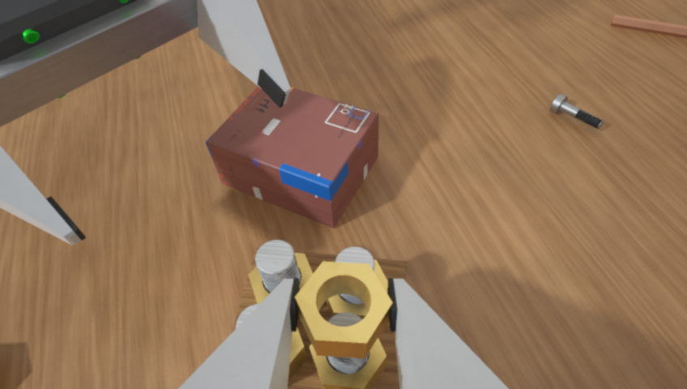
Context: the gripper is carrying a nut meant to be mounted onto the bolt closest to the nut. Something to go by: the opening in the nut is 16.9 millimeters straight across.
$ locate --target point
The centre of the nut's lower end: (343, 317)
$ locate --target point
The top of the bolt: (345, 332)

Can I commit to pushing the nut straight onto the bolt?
No. Swing the nut's rear end 3° left, pivoting on its lower end. Then guide it straight on.
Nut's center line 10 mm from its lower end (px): (343, 304)
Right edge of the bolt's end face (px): (365, 330)
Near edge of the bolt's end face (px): (347, 353)
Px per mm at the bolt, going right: 2.9
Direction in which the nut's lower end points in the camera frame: [0.00, 0.62, 0.79]
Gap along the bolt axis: 12.1 mm
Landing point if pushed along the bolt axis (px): (345, 332)
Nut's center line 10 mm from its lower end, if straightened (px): (341, 304)
